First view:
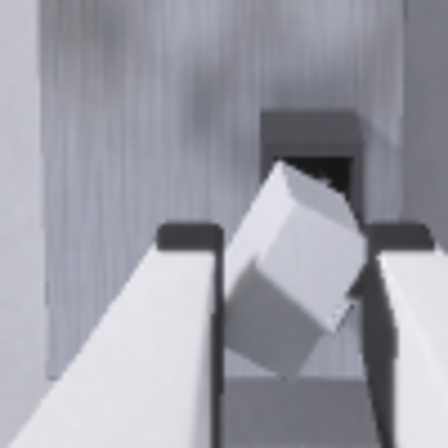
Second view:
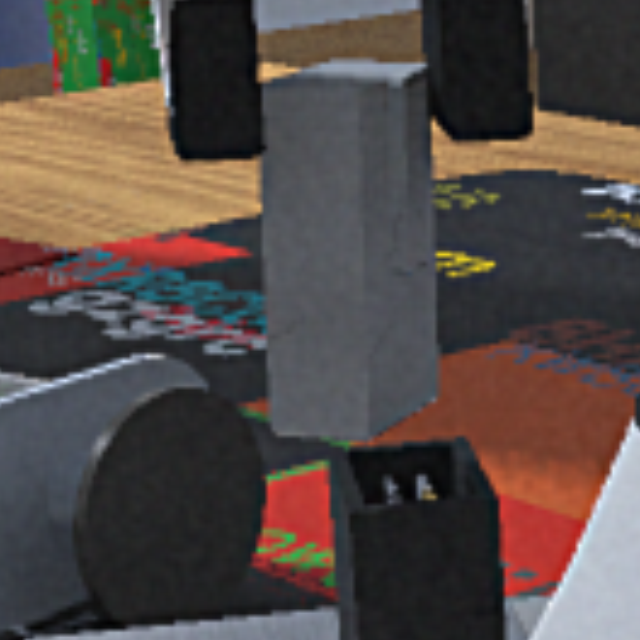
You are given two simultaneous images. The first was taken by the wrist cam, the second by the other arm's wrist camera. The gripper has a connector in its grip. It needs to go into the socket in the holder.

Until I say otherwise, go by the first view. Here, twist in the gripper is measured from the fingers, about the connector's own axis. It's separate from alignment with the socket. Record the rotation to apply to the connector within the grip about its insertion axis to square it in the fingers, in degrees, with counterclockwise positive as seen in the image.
+29°
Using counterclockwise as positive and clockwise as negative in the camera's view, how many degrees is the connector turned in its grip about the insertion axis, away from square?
-29°
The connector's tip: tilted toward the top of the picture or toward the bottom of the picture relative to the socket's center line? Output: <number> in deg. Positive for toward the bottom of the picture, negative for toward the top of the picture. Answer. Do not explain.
1
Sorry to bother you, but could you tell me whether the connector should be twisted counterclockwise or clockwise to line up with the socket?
Counterclockwise
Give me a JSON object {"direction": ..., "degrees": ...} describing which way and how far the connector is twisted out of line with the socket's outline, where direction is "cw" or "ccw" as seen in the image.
{"direction": "cw", "degrees": 29}
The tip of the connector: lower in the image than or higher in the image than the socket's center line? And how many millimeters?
0 mm
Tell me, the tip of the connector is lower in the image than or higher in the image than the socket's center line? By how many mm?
0 mm
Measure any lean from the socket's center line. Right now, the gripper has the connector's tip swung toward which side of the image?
Left
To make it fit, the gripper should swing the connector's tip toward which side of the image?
Right
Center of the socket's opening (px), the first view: (312, 221)
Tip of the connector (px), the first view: (278, 233)
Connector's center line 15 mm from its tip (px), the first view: (288, 268)
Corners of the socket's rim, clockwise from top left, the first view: (274, 156), (352, 156), (350, 285), (273, 285)
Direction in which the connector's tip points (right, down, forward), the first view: [-0.04, -0.26, 0.97]
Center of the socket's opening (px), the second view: (409, 473)
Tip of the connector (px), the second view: (357, 418)
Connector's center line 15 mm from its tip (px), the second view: (349, 211)
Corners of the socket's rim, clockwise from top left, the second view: (345, 452), (451, 442), (478, 495), (365, 505)
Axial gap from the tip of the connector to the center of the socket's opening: 5 mm
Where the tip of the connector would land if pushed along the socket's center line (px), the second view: (361, 478)
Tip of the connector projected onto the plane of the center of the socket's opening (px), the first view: (278, 222)
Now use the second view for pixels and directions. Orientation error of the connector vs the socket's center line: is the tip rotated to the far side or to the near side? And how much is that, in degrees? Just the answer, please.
2° to the near side
